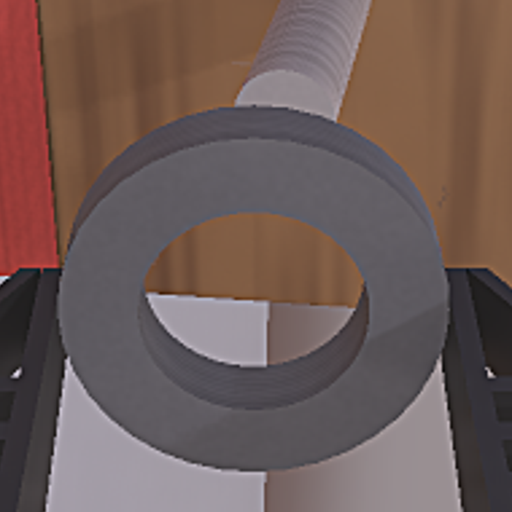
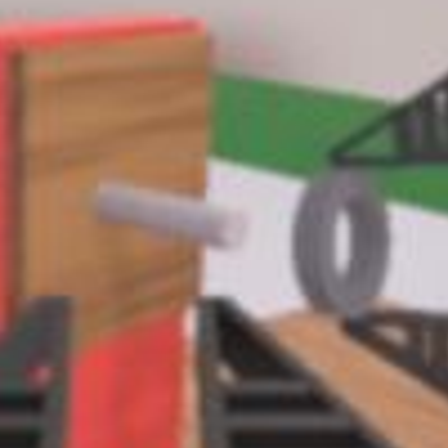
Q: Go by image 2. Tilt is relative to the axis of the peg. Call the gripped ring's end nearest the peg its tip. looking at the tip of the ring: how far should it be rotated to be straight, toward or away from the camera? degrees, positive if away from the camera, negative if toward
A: -2.5°
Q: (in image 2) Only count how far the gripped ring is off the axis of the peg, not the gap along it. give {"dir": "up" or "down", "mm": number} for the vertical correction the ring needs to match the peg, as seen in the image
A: {"dir": "down", "mm": 1.7}
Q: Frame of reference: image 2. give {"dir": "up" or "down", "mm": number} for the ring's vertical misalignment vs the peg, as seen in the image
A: {"dir": "up", "mm": 1.7}
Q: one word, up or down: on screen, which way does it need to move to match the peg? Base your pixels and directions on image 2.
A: down
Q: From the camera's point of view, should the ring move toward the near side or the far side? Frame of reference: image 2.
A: Toward the near side.
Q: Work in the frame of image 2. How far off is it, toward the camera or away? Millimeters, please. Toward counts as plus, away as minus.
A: -4.9 mm
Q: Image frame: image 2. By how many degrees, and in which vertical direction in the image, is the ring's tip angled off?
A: 9.2° down
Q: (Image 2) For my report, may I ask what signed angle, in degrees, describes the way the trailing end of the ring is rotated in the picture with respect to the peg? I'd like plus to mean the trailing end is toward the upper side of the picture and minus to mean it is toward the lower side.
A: +9.2°
